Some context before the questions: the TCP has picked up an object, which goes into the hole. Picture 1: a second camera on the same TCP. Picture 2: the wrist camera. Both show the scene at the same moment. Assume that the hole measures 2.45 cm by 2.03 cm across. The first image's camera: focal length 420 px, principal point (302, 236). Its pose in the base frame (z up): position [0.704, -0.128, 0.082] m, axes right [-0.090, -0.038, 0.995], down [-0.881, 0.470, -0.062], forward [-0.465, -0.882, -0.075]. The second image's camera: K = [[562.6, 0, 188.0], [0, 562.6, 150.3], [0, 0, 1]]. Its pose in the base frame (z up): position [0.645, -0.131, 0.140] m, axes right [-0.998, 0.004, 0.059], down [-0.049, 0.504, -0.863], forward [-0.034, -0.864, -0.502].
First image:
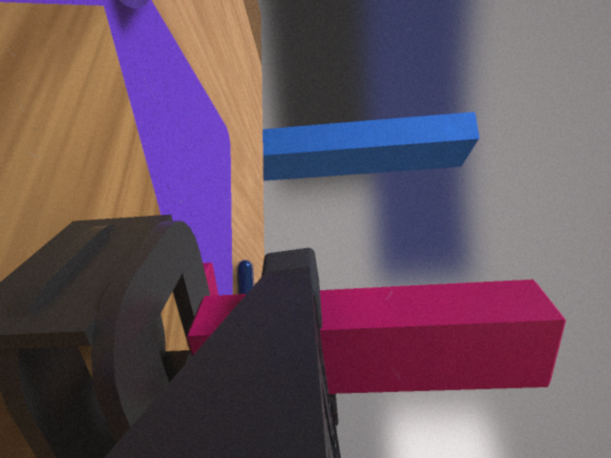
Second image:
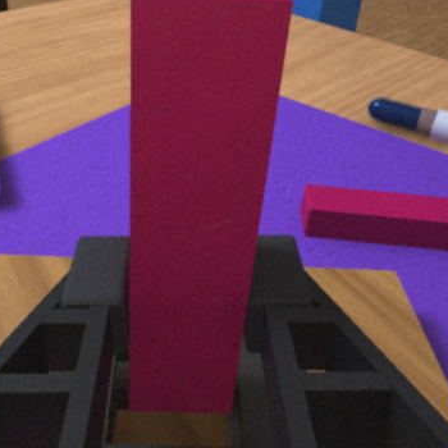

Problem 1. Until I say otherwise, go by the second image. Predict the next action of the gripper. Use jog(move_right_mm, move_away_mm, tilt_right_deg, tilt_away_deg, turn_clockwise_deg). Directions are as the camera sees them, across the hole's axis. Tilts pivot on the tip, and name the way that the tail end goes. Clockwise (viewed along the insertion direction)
jog(-0.6, 0.7, 0, 0, 0)
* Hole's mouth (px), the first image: (181, 342)
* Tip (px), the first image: (201, 346)
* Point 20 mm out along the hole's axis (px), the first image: (268, 338)
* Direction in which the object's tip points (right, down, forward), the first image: [-0.99, 0.06, 0.08]
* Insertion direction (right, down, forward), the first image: [-1.00, 0.06, 0.08]
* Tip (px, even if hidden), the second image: (180, 382)
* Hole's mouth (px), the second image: (175, 394)
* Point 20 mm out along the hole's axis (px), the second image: (181, 319)
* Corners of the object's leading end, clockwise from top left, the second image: (139, 354), (221, 357), (225, 412), (134, 409)
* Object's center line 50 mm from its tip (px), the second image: (197, 149)
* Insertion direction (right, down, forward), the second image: [-0.06, 0.86, 0.50]
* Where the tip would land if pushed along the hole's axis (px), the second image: (178, 398)
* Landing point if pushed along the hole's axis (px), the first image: (181, 346)
